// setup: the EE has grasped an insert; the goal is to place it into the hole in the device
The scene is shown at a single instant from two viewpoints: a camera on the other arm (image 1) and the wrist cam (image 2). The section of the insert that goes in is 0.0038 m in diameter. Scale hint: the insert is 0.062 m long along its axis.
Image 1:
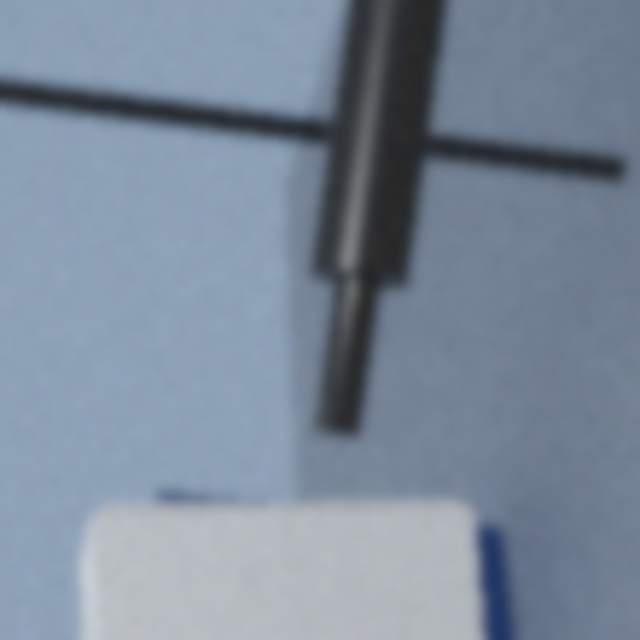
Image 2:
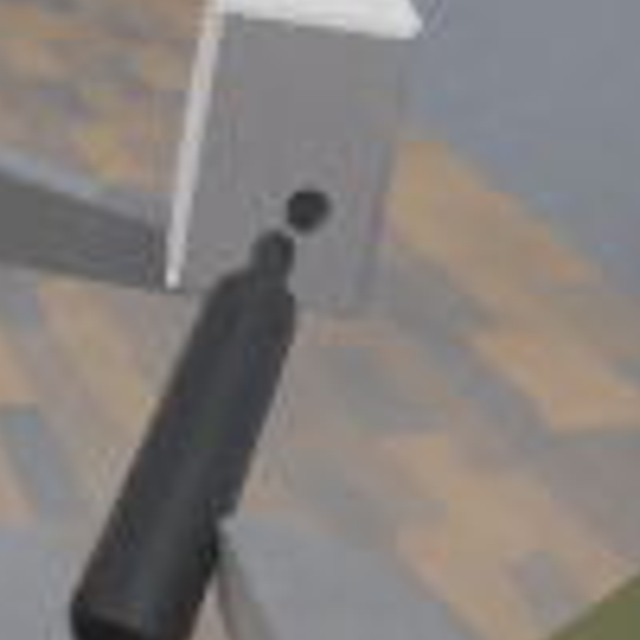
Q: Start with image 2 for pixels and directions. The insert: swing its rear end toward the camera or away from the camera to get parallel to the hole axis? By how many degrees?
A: toward, 6.8°
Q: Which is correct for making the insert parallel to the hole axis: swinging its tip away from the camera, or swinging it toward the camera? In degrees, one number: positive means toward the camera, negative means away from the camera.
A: -6.8
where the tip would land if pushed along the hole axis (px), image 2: [274, 226]
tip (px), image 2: [275, 249]
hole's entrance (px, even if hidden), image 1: [312, 529]
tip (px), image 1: [336, 434]
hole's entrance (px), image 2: [307, 211]
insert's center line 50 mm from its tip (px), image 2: [151, 565]
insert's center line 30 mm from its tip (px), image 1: [388, 69]
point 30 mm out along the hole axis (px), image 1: [294, 178]
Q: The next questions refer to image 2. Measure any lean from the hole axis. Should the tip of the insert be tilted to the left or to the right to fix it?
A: The tip should be tilted to the left.
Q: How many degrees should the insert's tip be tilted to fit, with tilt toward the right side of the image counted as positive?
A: -11.6°
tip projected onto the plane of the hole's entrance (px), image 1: [341, 522]
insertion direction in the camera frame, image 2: [0.14, -0.27, 0.95]
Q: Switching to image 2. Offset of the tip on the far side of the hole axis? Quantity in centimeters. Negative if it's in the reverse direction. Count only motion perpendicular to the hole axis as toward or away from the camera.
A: 0.1
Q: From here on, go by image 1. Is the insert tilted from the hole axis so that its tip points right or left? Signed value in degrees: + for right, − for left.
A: -11.1
